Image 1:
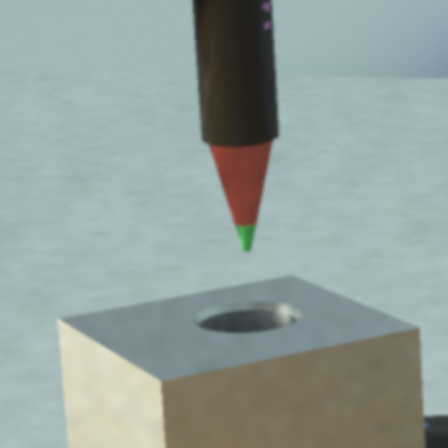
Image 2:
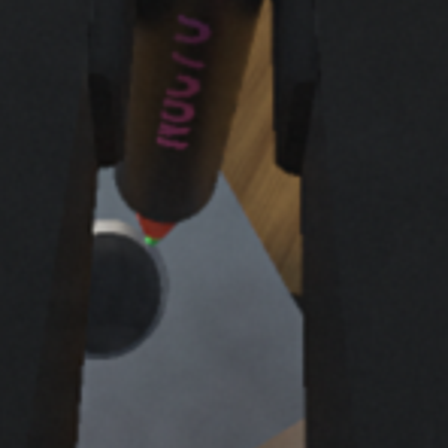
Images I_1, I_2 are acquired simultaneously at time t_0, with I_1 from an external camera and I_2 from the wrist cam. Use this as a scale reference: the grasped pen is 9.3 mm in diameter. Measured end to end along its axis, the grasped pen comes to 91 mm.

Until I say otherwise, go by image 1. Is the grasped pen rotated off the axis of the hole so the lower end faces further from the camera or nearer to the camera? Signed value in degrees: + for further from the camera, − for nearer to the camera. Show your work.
Lower end at x=247, y=250
30 mm back along its center line: x=232, y=7
If it were straight, that would be at x=231, y=4
The difference has a component of 2.5 px nearer to the camera
At about 0.88 px/mm, that's 2.5 / 0.88 = 2.8 mm
Its upper end leans asin(2.8 / 30) = 5° that way, so its lower end points further from the camera
Answer: 5
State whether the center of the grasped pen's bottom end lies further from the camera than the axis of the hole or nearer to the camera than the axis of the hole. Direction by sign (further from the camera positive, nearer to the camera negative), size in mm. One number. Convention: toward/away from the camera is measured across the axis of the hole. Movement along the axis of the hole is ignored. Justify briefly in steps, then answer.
Image 1: lower end at x=247, y=250, hole at x=247, y=316
Image 2: lower end at x=152, y=241, hole at x=102, y=287
Let g be the gap along the axis, d the offset away from image 1's camera, and s the offset to the right in image 1
s ≈ 0.5 mm
In image 1 it looks 8.0 mm out along the axis: 0.96 g + 0.28 d = 8.0
In image 2 it looks 5.4 mm across the axis (right is positive): -0.99 d + 0.16 s = 5.4
Solving: g = 9.9 mm, d = -5.4 mm
Answer: -5.4
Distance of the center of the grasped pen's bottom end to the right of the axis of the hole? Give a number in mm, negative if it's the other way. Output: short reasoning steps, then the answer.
Lower end at x=247, y=250, hole at x=247, y=316
Gap along the axis ≈ 9.8 mm
Pushed straight in, it lands at x=252, y=328
Its miss has a component of 3.8 px to the right
Scale that way ≈ 8.14 px/mm
Offset = 3.8 / 8.14 = 0.5 mm
Answer: 0.5
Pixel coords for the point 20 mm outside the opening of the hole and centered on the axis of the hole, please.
x=237, y=160
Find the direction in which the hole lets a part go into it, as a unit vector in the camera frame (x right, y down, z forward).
[0.07, 0.98, 0.17]
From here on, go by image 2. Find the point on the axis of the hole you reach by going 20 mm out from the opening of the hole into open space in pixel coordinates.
x=91, y=199
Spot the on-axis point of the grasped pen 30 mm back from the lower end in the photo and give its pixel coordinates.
x=183, y=78
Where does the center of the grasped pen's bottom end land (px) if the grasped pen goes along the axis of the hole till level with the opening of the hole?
x=154, y=281
